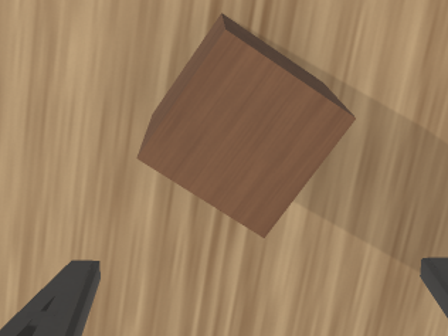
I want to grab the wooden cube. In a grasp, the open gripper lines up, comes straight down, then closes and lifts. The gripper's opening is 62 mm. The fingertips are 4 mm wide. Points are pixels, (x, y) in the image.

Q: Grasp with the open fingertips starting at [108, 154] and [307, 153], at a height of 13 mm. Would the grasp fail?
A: Yes.
